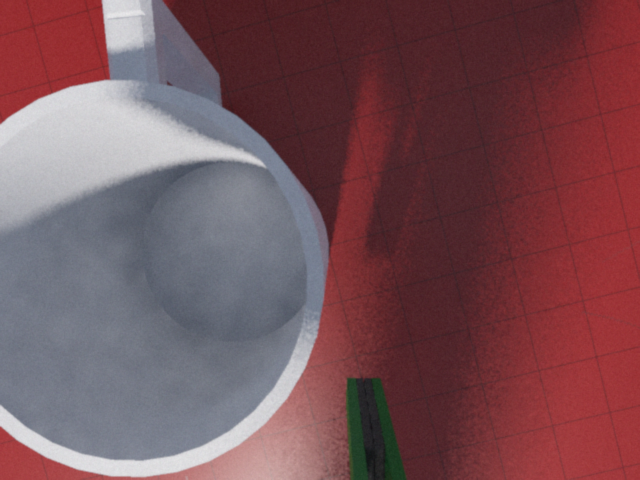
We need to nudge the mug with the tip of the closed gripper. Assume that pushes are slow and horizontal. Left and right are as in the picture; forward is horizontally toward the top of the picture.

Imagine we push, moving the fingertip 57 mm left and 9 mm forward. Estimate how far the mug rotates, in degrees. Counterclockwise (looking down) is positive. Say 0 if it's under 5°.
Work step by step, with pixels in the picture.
The push goes from [363, 392] to [190, 362].
In the picture, it goes mostly left.
The center of mass is at [203, 243]. Projected to the push's height, it's at [194, 244].
The push's line passes below the center of mass.
Pushing left, below the center of mass, turns it clockwise.
Answer: -27
